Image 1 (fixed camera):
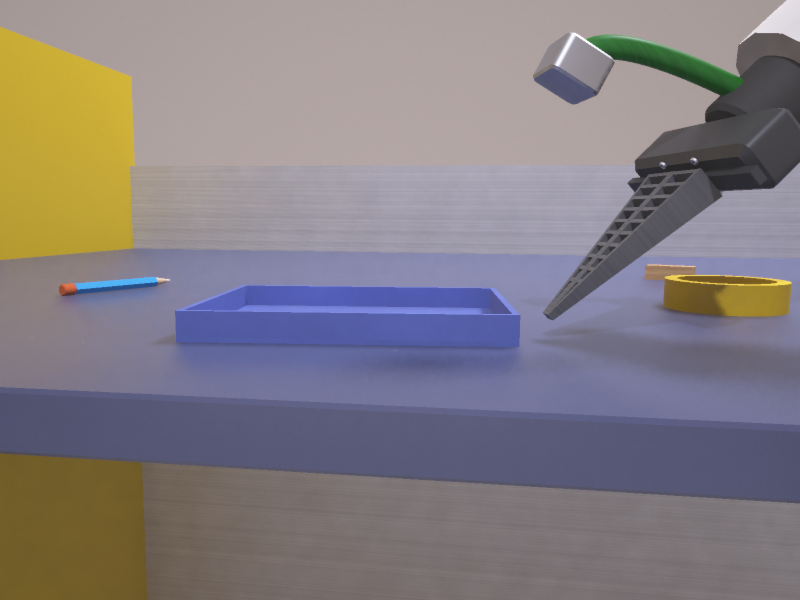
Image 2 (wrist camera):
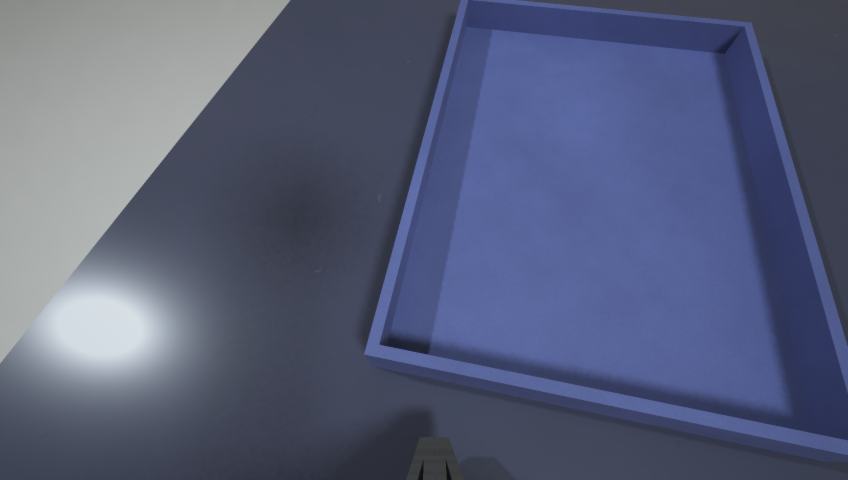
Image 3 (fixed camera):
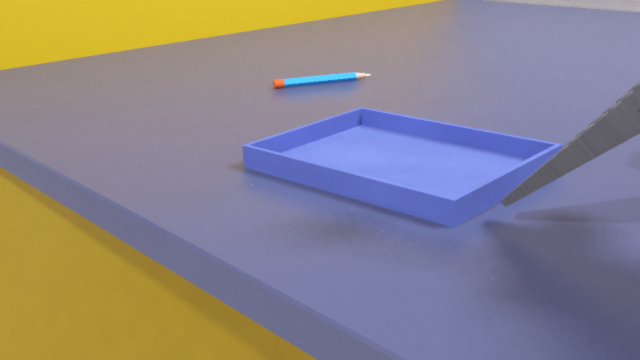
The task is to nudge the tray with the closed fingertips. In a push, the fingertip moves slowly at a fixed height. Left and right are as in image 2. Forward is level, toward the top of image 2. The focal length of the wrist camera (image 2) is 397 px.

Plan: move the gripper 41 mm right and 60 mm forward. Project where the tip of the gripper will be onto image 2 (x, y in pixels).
(542, 261)

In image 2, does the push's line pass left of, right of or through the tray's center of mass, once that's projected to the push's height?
Through it

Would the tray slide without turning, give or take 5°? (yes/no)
yes
